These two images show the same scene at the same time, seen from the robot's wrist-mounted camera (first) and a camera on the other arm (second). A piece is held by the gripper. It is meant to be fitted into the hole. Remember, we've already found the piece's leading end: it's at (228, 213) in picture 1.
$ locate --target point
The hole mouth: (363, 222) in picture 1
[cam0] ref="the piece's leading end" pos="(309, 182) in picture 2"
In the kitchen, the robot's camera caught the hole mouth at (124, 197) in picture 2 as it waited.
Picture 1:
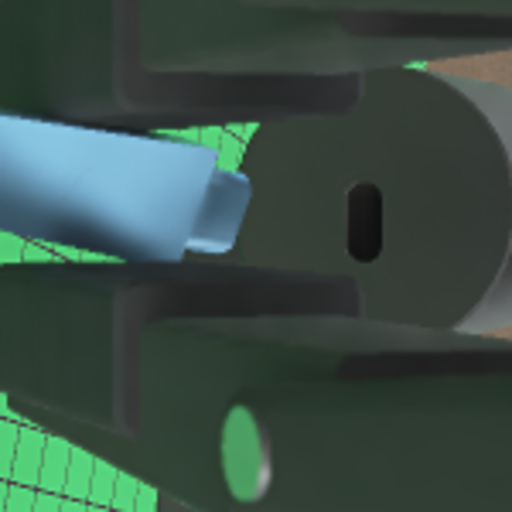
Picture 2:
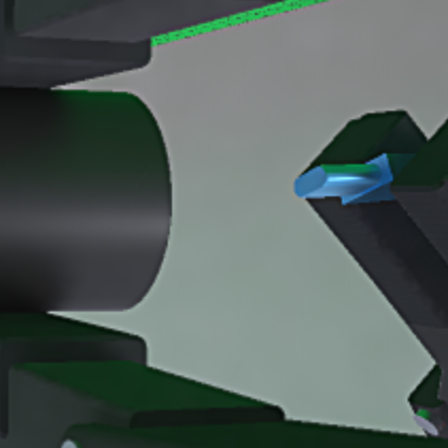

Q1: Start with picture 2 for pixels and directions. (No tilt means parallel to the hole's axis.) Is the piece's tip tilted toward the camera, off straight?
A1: Yes.

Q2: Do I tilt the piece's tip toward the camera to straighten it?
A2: No.

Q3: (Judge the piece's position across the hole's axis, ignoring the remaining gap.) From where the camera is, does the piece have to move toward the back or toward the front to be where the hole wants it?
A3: front

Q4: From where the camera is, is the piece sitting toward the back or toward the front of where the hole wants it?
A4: back

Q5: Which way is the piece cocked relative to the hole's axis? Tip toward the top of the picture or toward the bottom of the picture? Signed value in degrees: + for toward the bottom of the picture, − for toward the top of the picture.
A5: 3

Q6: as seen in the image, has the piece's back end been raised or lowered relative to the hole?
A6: it's been raised.

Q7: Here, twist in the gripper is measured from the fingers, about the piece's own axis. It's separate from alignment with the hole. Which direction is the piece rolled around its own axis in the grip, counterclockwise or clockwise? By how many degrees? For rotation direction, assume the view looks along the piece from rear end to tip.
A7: Clockwise, 19°

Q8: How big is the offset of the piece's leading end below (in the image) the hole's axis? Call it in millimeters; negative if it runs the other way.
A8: -2.3

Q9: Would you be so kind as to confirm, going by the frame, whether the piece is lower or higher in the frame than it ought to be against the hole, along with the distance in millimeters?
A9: Higher, 2.3 mm

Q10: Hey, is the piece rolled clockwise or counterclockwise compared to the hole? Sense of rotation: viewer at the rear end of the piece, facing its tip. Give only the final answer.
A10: Clockwise

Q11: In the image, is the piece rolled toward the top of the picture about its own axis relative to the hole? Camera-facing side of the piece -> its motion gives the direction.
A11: Yes
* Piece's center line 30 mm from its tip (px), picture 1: (35, 176)
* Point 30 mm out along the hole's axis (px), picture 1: (240, 226)
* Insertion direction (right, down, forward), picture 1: [0.52, 0.00, 0.86]
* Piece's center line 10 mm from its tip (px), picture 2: (370, 179)
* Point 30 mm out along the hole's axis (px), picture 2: (335, 200)
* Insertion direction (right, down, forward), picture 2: [-0.96, -0.01, -0.28]
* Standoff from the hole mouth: 26.8 mm
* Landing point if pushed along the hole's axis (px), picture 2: (121, 178)
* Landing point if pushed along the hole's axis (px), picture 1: (338, 211)
